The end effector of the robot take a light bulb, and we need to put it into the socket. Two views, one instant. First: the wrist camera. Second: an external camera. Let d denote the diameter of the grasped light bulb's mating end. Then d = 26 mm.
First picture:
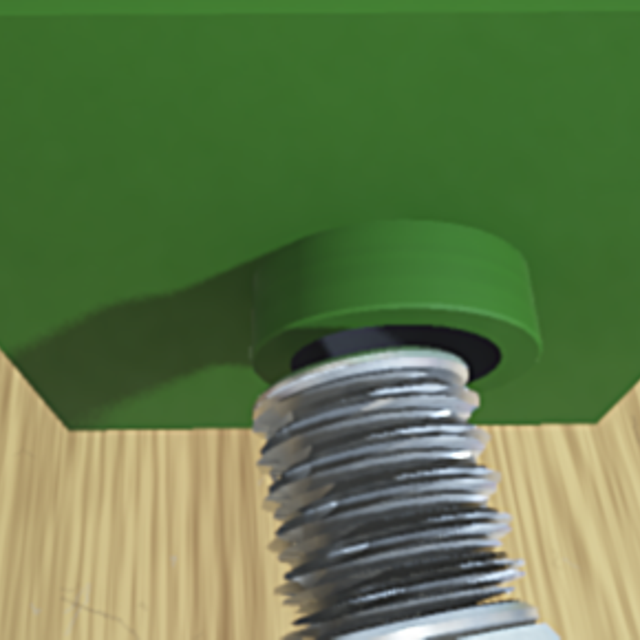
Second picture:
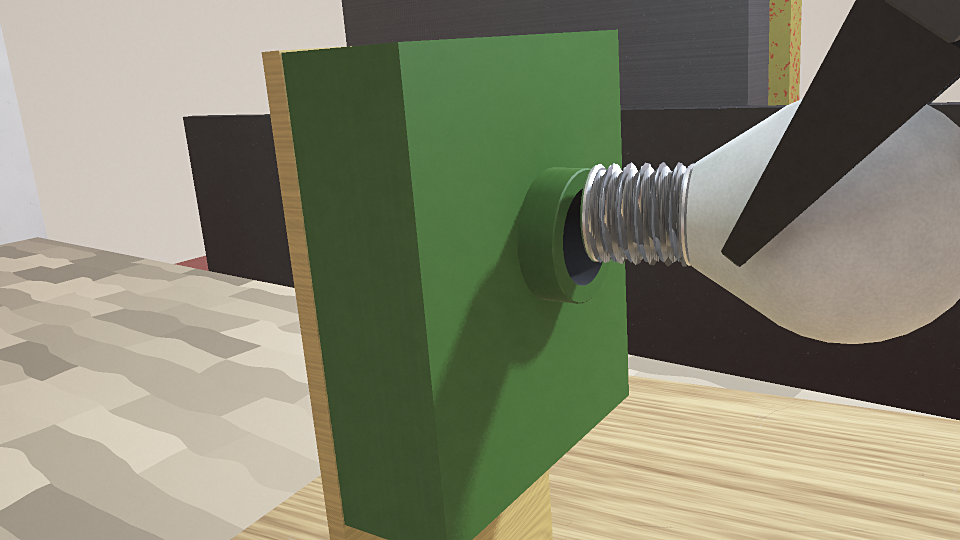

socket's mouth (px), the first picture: (395, 364)
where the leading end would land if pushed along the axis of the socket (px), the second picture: (576, 212)

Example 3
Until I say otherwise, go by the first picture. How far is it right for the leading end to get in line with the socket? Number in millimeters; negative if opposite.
4.5

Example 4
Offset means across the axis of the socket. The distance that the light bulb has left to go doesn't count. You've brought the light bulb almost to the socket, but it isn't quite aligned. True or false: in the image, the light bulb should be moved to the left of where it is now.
False
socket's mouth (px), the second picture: (586, 236)
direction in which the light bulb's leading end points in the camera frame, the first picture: [-0.17, -0.79, 0.58]
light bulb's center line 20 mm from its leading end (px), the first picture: (400, 583)
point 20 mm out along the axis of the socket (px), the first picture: (408, 540)
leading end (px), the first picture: (359, 387)
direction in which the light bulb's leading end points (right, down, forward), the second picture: [-0.91, -0.04, 0.42]
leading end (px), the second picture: (594, 213)
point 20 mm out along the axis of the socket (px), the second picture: (656, 241)

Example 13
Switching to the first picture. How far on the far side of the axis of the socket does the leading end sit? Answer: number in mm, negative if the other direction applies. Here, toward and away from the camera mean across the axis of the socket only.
-8.1

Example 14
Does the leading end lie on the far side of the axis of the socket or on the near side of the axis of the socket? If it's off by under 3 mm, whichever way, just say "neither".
near side
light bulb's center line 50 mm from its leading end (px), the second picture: (801, 216)
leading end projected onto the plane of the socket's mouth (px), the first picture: (356, 342)

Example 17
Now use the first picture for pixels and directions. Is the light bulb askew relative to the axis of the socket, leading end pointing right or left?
left

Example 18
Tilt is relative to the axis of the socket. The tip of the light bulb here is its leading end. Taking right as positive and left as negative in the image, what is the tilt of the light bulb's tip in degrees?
-9.2°
